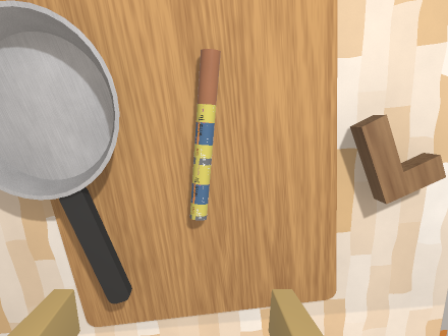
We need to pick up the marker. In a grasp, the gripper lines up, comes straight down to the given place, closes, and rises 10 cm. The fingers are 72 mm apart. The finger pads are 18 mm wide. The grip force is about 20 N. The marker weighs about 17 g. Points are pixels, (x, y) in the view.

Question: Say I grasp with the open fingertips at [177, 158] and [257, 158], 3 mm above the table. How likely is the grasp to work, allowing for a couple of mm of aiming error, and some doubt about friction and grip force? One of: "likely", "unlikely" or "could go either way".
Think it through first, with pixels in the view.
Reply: Way in: clear.
The fingers overlap it by 13 mm from their tips.
Width at the pads: 18 mm
Once gripped, the pads press on it head-on.
Weight: about 17 g
Center of mass: [204, 141], 15 mm horizontally from the middle of where it's gripped
The pads can hold that.
Answer: likely
